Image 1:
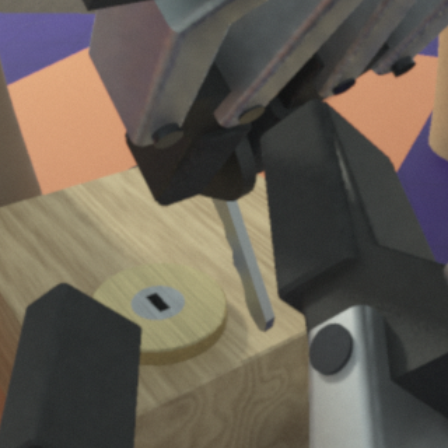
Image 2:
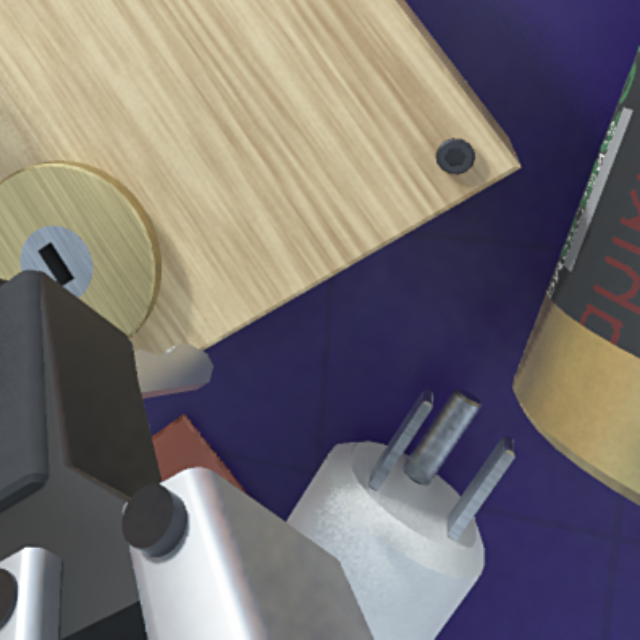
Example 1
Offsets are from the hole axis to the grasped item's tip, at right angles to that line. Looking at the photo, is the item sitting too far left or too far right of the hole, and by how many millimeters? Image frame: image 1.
Too far right, 23.5 mm
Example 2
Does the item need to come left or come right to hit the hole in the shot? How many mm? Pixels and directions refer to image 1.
Left, 23.5 mm
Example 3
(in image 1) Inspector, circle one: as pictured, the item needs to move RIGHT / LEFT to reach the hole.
Left
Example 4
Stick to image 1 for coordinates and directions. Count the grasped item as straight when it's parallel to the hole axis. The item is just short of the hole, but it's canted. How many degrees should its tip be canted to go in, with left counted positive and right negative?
+17°
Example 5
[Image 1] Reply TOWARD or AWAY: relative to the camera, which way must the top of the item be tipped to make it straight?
TOWARD
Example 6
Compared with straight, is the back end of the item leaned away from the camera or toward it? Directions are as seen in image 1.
Away from the camera
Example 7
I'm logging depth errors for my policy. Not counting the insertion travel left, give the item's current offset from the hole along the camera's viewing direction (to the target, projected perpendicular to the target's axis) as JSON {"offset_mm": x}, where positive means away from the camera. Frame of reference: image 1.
{"offset_mm": -12.7}
